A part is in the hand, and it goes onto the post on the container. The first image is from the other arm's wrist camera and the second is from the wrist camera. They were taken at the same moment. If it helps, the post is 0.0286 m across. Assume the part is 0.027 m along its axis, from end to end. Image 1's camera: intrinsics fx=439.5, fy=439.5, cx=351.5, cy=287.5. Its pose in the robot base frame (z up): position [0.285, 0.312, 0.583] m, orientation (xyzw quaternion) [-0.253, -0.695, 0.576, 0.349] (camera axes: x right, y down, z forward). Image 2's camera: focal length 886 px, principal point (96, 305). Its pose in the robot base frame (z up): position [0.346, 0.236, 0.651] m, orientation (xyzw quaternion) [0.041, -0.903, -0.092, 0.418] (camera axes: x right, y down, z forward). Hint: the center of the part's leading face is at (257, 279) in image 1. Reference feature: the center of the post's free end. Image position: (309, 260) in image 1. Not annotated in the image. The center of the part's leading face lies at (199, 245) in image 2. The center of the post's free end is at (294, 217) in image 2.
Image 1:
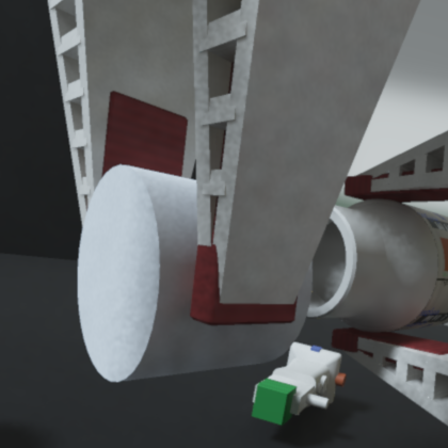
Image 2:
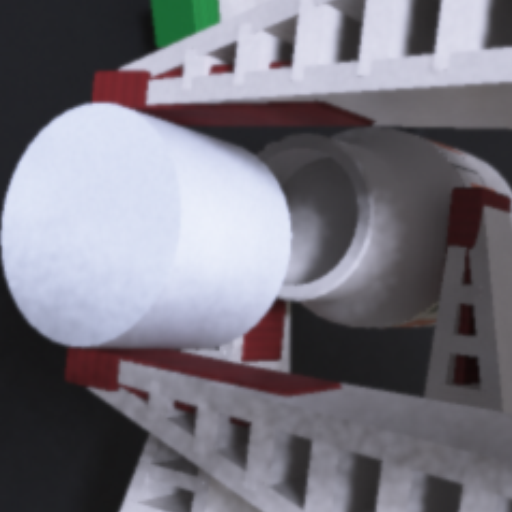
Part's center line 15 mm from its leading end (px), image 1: (185, 276)
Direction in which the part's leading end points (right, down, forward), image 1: [0.67, 0.02, 0.74]
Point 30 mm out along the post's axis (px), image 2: (188, 201)
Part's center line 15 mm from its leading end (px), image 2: (138, 234)
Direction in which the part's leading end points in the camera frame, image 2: [0.67, 0.05, 0.74]
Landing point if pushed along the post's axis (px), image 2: (267, 251)
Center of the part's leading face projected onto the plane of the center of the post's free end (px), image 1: (326, 281)

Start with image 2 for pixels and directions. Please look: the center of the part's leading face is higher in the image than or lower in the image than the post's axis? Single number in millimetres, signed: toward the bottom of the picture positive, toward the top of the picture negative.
6

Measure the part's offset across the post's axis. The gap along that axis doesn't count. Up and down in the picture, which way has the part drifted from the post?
Down

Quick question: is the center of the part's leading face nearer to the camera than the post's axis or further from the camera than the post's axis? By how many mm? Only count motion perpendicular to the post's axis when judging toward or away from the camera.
4 mm further

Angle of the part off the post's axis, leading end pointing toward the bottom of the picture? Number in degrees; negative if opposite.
3

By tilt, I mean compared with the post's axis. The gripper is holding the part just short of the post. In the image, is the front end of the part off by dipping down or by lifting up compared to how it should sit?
down
